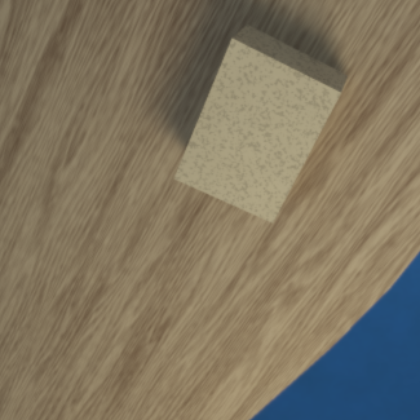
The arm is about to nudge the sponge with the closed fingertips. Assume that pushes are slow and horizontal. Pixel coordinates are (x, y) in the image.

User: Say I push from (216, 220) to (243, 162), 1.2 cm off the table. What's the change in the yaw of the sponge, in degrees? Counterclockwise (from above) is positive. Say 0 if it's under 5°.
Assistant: 0
